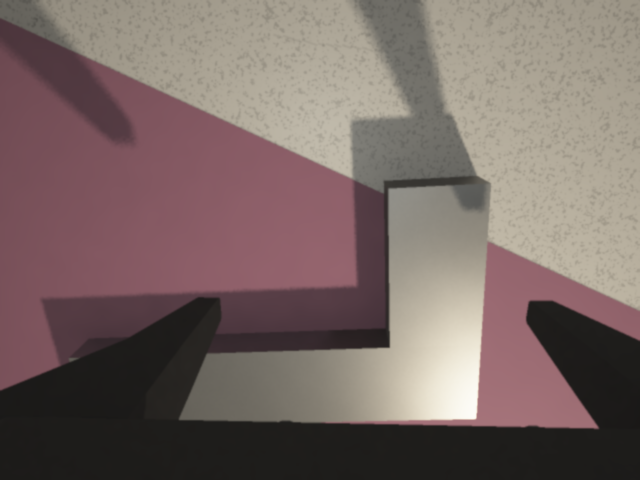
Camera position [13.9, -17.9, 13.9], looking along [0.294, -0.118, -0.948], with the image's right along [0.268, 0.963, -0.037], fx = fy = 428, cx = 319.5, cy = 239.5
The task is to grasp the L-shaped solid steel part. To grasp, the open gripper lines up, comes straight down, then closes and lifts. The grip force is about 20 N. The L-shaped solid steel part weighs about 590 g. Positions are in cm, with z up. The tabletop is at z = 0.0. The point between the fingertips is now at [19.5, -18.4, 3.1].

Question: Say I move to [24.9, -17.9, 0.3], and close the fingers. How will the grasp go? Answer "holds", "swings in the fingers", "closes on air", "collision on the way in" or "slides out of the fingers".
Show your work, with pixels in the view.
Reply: Open fingertips: [297, 393] and [524, 397]
Their height above the table: 0.3 cm
Way in: a finger hits the L-shaped solid steel part at [282, 416].
Answer: collision on the way in

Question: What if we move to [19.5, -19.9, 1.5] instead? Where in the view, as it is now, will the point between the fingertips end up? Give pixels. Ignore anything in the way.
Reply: [319, 295]

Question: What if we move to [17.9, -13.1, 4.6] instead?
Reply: [591, 221]

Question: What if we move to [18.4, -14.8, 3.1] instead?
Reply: [493, 240]

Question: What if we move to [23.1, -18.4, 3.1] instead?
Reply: [399, 410]

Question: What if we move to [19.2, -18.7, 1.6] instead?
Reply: [354, 278]

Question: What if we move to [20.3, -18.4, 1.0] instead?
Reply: [372, 299]

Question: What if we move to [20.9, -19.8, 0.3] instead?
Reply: [333, 314]
